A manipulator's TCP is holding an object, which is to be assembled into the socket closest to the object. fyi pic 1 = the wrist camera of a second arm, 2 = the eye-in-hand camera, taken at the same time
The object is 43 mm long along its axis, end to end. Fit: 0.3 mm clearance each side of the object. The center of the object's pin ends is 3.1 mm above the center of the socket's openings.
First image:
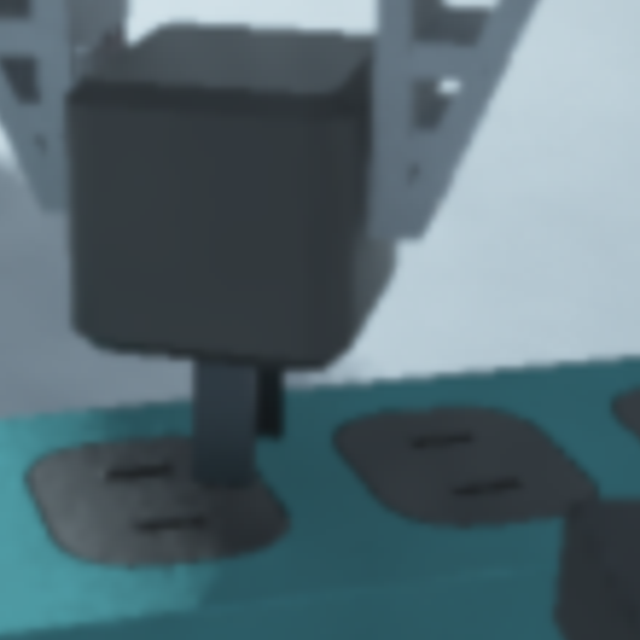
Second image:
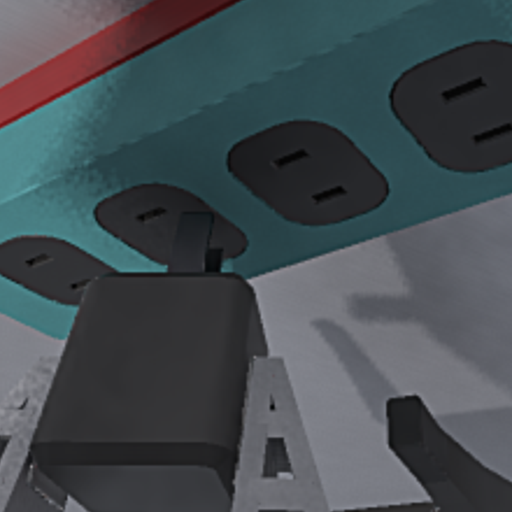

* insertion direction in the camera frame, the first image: [0.03, 0.88, 0.47]
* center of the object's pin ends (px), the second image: [203, 231]
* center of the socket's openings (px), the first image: [154, 496]
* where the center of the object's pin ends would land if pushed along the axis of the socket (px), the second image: [206, 217]
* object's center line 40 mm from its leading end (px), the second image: [152, 467]

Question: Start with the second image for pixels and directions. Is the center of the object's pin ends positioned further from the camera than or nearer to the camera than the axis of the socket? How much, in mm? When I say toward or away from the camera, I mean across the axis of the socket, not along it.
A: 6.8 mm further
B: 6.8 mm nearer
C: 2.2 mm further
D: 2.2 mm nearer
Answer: B

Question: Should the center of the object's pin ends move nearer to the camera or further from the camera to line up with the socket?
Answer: further
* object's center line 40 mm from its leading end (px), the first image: [241, 86]
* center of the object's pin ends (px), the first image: [239, 460]
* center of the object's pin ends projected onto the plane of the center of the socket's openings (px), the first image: [239, 487]

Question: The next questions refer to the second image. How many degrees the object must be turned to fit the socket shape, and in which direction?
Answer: 31° counterclockwise
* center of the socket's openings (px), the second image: [172, 230]

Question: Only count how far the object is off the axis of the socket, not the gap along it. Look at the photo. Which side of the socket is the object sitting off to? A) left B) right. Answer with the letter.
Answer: B
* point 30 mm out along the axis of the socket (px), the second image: [132, 384]
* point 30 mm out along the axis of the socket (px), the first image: [151, 221]

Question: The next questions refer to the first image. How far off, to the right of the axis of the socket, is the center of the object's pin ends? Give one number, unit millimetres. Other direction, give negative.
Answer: +8.9
